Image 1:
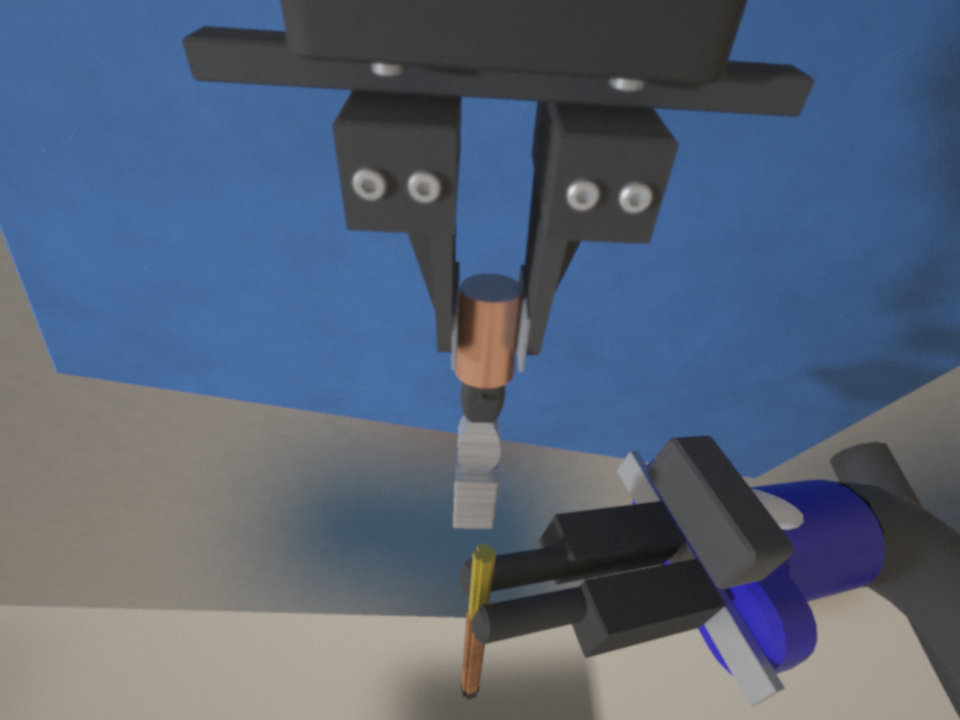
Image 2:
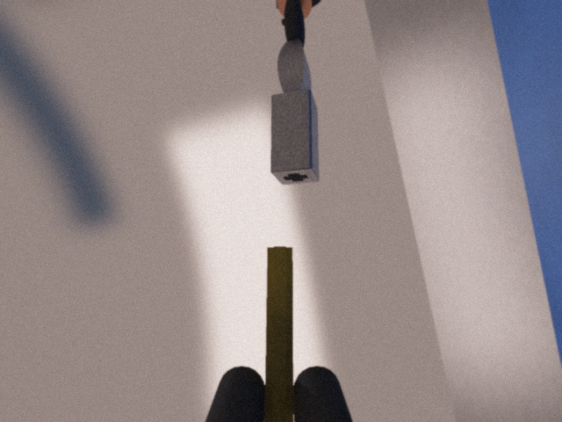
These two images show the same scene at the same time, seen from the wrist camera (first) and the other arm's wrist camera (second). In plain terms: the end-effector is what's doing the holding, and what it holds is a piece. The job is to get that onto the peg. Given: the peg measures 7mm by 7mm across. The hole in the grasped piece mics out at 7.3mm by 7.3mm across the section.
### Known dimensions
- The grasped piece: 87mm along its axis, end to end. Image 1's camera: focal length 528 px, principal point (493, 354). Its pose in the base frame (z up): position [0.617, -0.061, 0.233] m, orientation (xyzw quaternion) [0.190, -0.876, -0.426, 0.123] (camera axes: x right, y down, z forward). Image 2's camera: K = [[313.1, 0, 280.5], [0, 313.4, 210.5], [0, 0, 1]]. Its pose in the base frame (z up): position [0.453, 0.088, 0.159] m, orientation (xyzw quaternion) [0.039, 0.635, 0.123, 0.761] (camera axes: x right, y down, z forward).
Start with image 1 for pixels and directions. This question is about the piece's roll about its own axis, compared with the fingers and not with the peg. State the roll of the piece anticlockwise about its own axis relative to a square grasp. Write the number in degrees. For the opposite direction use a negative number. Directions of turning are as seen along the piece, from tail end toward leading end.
0
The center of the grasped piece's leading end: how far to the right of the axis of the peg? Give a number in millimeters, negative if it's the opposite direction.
-4.9
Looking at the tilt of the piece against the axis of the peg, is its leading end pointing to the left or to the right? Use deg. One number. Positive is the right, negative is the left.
0
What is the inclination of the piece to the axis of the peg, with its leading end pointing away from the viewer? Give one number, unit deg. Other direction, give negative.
0
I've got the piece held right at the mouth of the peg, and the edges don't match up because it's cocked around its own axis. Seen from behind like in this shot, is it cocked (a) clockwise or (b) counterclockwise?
a
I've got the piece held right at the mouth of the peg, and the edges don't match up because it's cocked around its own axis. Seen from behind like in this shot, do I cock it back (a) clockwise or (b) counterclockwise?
b
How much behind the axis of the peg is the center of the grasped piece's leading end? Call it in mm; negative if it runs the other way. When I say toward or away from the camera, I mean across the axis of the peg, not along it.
3.0
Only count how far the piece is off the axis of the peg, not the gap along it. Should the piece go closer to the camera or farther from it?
Closer
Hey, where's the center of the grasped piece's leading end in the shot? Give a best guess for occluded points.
(473, 511)
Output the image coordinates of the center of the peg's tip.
(484, 553)
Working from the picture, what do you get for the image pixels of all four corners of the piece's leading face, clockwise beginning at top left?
(454, 493), (492, 494), (492, 529), (453, 528)
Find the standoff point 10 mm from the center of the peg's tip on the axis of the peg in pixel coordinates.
(486, 539)
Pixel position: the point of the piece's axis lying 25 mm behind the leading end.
(477, 464)
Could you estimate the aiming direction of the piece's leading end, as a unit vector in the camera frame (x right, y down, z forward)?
[-0.07, 0.74, 0.67]
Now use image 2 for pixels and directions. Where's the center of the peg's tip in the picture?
(280, 247)
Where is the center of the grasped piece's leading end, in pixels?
(295, 177)
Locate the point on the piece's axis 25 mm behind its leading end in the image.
(295, 102)
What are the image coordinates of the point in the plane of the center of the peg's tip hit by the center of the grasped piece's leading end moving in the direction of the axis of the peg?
(296, 249)
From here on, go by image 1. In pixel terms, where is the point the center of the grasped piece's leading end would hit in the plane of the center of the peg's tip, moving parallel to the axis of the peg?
(470, 544)
